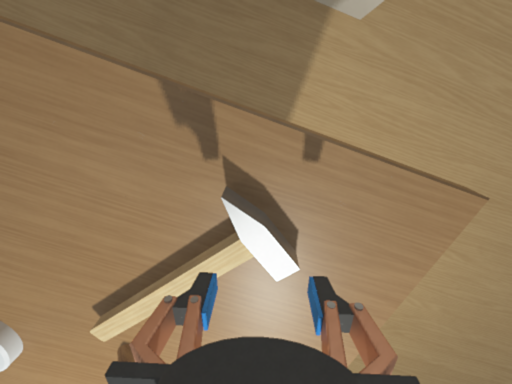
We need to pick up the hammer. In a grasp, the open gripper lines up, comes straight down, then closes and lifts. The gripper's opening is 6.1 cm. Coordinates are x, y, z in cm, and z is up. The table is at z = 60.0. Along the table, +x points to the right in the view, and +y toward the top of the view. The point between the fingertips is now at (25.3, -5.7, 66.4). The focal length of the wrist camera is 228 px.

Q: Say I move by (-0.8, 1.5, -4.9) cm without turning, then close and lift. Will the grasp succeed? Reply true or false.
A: true

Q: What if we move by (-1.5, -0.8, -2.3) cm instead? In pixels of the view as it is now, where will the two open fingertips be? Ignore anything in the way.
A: (204, 266) and (282, 268)

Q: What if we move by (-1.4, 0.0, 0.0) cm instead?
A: (196, 280) and (286, 283)

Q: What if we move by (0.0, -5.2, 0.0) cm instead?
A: (221, 332) and (301, 335)

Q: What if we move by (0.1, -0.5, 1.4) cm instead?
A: (215, 303) and (312, 307)
